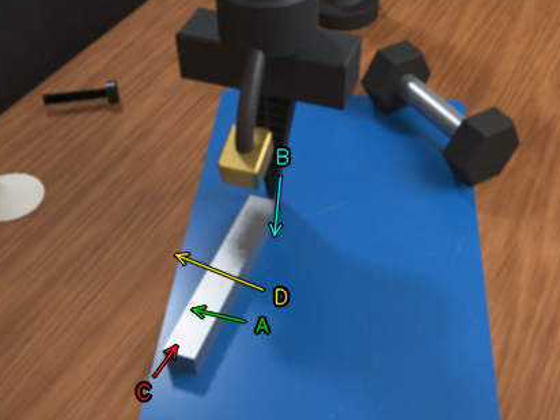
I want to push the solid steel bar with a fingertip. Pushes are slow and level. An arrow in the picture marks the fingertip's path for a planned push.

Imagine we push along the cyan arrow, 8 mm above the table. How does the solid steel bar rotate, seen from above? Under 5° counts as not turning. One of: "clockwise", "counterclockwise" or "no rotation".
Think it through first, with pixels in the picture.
The push goes from (280, 176) to (274, 235).
In the picture, it goes mostly down.
The center of mass is at (225, 278).
The push's line passes right of the center of mass.
Pushing down, right of the center of mass, turns it clockwise.
Answer: clockwise
